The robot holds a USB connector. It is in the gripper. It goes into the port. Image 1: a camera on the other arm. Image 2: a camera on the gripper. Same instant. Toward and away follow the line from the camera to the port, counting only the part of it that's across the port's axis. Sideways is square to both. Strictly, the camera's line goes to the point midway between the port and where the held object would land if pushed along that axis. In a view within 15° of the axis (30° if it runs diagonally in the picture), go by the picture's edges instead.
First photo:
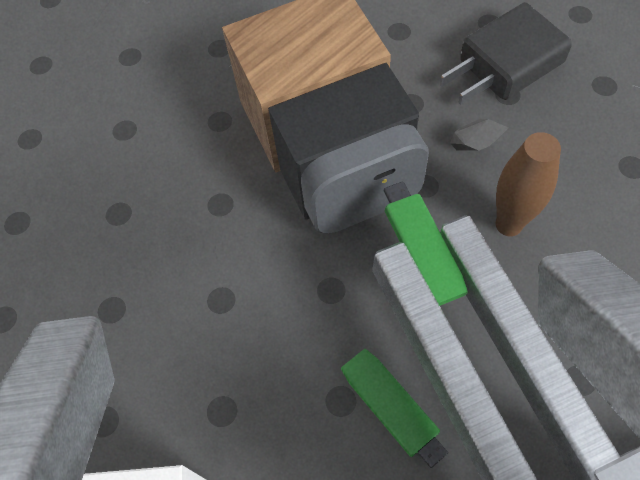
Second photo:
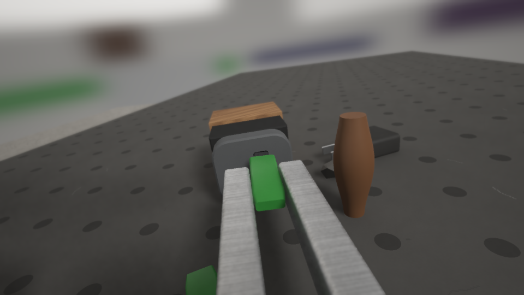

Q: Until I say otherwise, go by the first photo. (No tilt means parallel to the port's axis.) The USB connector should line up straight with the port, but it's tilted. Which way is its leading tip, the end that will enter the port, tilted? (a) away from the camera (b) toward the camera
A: b

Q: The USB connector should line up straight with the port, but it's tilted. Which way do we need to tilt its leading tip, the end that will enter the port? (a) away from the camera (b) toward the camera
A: a

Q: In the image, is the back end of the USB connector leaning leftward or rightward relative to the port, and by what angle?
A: Leftward, 3°

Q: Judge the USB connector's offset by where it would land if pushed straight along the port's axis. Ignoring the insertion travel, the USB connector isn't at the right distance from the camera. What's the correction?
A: Move it farther from the camera.

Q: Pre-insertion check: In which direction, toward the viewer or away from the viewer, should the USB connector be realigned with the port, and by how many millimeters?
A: Away from the viewer, 3 mm
